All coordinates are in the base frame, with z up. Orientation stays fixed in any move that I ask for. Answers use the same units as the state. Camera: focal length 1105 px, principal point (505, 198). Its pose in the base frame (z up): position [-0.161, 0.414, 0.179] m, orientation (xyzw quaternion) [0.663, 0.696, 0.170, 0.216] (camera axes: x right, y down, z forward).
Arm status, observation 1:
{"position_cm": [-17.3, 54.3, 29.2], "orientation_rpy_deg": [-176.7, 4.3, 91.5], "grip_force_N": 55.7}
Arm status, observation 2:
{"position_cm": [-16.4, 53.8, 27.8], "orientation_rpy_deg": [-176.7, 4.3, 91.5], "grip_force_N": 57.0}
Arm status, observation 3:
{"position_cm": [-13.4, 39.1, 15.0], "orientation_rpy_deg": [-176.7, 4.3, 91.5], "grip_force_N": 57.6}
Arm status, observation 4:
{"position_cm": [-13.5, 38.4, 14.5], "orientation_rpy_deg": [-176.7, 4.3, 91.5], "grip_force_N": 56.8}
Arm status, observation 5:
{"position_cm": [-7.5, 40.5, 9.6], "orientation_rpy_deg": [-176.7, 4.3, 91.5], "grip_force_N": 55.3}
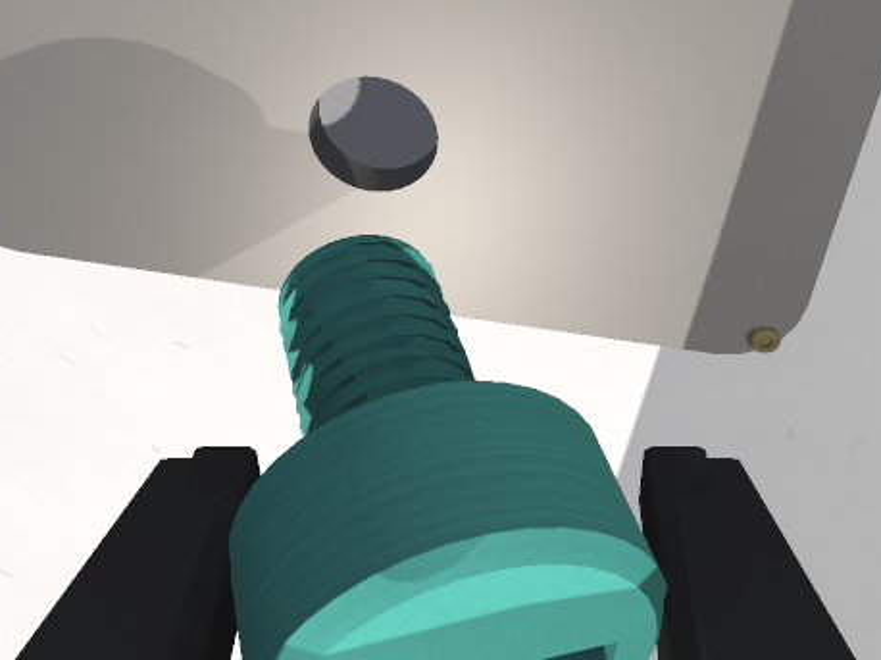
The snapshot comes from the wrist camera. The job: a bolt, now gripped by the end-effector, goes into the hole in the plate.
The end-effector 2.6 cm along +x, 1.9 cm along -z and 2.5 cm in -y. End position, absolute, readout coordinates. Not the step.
[-4.9, 38.0, 7.7]
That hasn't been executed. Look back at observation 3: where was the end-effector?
[-13.4, 39.1, 15.0]
